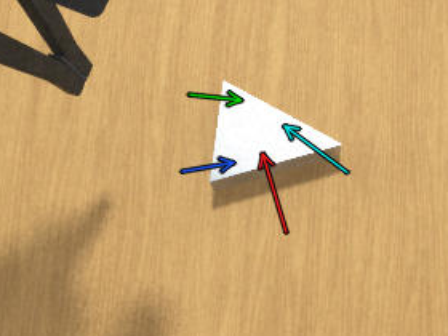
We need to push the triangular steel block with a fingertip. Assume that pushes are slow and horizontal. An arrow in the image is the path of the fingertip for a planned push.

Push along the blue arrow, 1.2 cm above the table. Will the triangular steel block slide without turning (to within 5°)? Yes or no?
No
